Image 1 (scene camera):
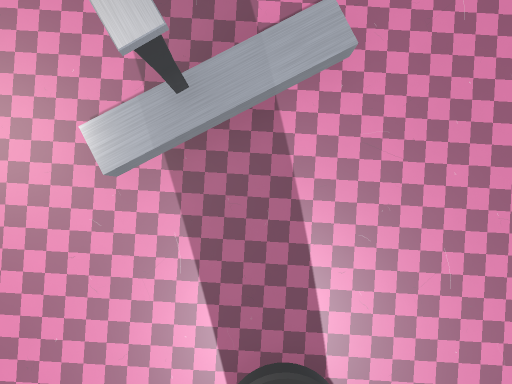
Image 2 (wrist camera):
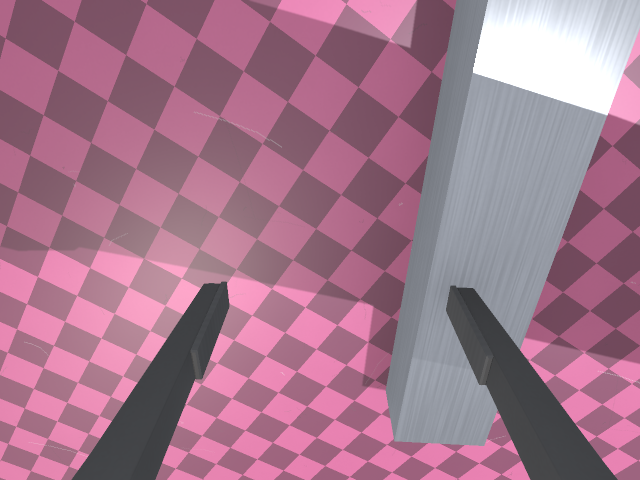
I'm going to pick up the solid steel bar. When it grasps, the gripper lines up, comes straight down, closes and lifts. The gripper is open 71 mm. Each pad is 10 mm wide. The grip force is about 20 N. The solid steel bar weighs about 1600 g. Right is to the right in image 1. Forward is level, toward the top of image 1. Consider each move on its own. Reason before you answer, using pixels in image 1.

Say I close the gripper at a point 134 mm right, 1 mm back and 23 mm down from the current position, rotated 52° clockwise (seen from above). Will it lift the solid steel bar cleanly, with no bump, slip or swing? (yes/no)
Open fingertips: (323, 96) and (358, 8)
Their height above the table: 7 mm
Way in: clear.
The fingers overlap it by 20 mm from their tips.
They meet a corner or a slope.
That's too steep for friction to hold.
Answer: no

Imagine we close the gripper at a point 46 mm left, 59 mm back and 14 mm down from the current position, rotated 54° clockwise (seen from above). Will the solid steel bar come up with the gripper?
Open fingertips: (73, 172) and (114, 82)
Their height above the table: 17 mm
Way in: clear.
The fingers overlap it by 10 mm from their tips.
They meet a corner or a slope.
That's too steep for friction to hold.
Answer: No.
